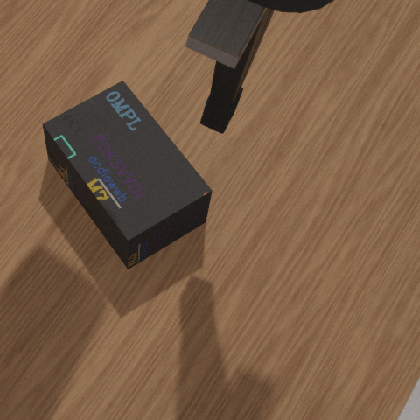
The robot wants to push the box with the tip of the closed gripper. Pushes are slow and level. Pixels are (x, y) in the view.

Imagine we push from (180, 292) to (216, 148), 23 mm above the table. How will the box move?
It slides, and turns counterclockwise by about 30° (seen from above).

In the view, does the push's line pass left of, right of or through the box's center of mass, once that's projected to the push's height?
Right of it

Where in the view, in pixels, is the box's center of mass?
(125, 173)

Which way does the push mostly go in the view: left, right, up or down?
up
